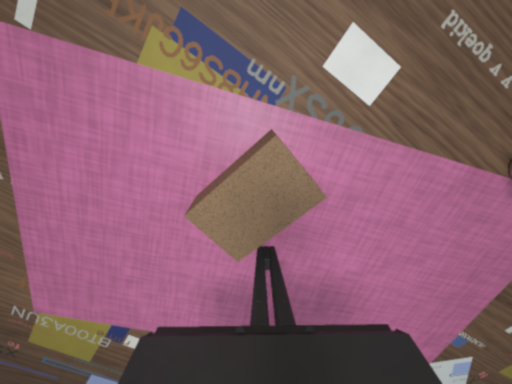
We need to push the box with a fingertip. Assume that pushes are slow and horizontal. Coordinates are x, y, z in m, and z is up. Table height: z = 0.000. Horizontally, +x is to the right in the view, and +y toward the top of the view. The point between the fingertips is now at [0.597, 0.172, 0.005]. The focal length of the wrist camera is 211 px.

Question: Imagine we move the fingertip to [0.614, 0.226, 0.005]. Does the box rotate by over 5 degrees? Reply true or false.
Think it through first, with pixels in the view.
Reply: The push goes from [265, 250] to [289, 191].
In the view, it goes mostly up.
The center of mass is at [254, 196]. Projected to the push's height, it's at [254, 190].
The push's line passes right of the center of mass.
Pushing up, right of the center of mass, turns it counterclockwise.
Answer: true

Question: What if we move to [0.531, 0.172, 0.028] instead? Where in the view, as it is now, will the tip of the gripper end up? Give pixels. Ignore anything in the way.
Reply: [177, 271]

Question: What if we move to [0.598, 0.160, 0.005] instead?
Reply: [266, 261]
